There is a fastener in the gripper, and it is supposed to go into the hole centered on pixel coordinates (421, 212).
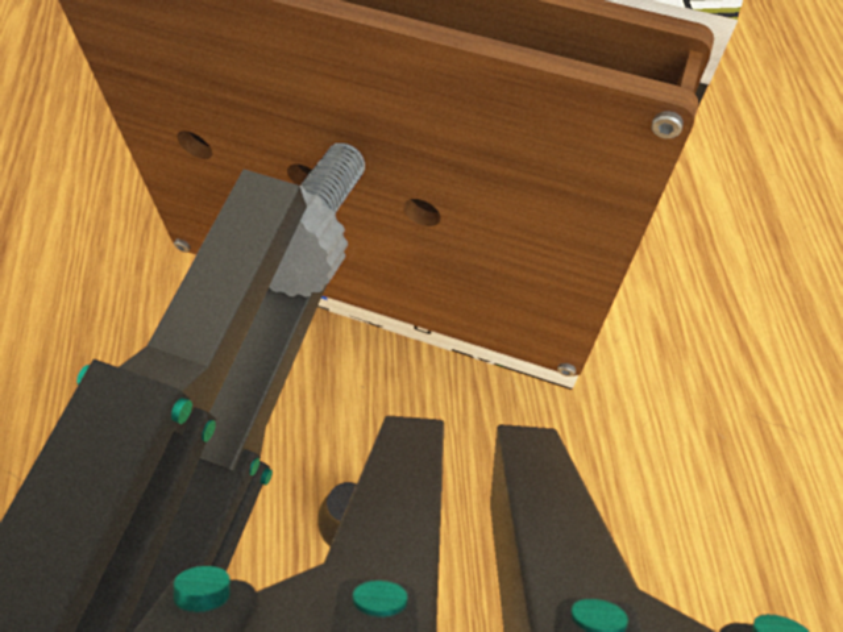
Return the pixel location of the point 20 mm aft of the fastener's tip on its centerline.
(316, 200)
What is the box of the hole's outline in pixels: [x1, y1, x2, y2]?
[402, 198, 440, 226]
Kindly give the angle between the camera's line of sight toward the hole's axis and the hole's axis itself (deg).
54
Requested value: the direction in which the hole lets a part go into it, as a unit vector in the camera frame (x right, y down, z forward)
[0.34, -0.81, 0.47]
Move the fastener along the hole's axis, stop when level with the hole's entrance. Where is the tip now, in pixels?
(352, 150)
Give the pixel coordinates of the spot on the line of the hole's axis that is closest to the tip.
(417, 222)
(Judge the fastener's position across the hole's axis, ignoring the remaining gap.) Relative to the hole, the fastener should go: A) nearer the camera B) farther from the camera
B
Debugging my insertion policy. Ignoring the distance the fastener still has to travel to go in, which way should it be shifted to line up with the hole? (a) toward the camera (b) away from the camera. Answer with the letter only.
b
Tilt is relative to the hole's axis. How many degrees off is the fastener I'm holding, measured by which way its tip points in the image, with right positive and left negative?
4°
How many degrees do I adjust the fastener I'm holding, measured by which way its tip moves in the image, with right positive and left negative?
-4°
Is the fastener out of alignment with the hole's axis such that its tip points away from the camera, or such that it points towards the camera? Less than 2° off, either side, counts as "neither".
Away
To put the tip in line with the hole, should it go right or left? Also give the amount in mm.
27 mm right
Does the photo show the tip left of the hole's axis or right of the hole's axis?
Left
